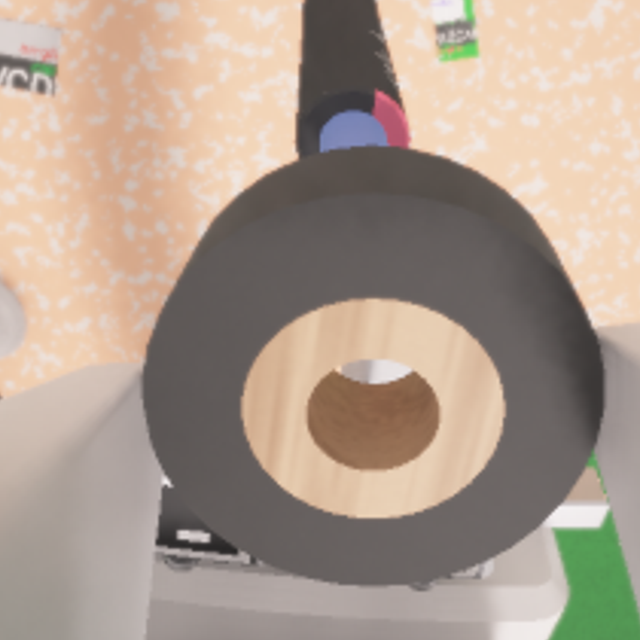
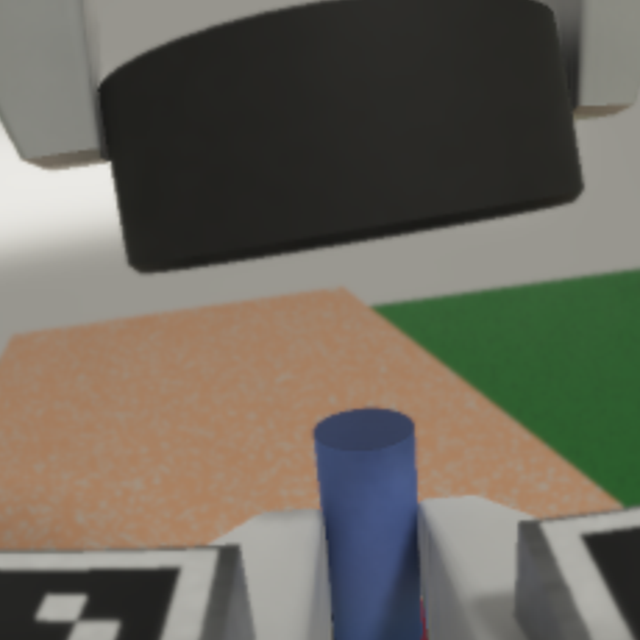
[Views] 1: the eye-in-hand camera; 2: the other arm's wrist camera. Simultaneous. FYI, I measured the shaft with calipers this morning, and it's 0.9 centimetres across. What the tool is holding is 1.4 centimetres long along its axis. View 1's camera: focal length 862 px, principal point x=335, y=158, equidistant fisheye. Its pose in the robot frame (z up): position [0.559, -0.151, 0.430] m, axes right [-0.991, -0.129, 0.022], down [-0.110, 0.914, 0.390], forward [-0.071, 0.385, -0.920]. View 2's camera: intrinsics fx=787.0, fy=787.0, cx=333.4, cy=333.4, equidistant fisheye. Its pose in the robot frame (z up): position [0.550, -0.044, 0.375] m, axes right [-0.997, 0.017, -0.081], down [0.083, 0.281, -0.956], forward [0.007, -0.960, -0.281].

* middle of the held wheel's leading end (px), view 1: x=374, y=334
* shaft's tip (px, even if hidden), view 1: x=361, y=227
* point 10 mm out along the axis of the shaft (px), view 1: x=366, y=276
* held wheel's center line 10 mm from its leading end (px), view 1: x=373, y=390
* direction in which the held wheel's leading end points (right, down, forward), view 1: [0.05, -0.26, 0.96]
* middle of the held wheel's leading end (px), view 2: x=356, y=232
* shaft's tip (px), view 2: x=363, y=428
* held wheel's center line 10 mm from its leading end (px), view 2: x=335, y=108
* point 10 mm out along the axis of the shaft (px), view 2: x=355, y=319
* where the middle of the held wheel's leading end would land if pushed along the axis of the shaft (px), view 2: x=371, y=435
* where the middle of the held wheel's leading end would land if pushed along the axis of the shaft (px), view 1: x=364, y=239
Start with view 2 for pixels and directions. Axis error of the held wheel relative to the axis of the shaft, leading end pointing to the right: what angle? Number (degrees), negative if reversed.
5
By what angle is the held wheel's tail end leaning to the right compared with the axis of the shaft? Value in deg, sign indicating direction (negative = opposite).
-5
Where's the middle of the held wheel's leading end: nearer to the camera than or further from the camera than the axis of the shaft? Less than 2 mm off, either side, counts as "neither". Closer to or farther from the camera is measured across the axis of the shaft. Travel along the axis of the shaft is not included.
neither
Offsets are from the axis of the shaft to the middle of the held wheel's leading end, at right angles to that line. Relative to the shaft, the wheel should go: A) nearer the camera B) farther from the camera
B
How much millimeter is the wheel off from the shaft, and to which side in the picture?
0.6 mm to the right
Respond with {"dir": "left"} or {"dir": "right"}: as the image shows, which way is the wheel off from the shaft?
{"dir": "right"}
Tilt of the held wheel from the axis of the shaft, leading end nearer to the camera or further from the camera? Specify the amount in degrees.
nearer, 8 deg
